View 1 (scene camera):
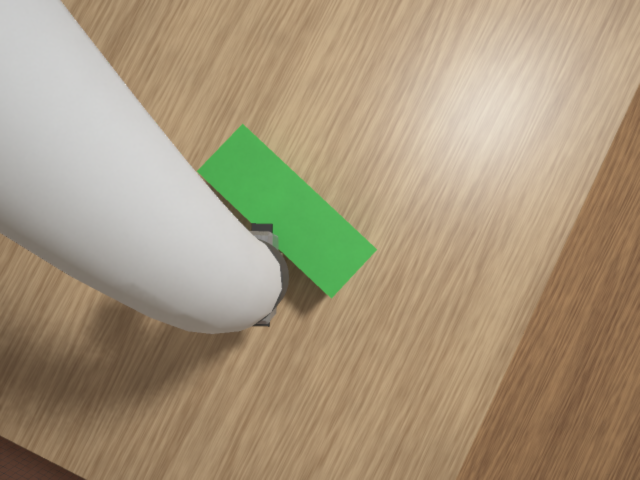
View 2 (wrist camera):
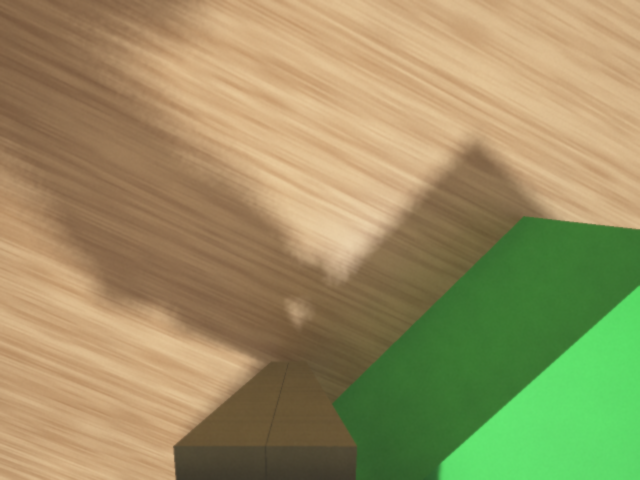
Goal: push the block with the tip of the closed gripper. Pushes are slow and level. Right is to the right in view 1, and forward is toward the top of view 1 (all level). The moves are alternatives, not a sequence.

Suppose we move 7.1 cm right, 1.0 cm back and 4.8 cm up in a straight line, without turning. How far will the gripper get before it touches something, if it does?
About 1.0 cm

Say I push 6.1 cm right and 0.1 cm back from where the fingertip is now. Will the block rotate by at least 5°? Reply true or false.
true

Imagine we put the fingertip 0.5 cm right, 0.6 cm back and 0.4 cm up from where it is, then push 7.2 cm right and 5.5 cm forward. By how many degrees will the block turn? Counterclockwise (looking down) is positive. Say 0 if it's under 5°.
45

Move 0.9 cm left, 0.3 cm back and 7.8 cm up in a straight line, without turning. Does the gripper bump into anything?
No

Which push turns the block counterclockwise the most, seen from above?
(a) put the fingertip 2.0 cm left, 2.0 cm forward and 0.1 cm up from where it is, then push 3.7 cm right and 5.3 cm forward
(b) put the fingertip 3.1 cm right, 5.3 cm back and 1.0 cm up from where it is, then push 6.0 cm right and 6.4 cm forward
(b)

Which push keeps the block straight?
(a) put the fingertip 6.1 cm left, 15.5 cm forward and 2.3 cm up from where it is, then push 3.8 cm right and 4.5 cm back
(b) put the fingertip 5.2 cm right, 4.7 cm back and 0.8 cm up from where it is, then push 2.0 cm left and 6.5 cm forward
(a)
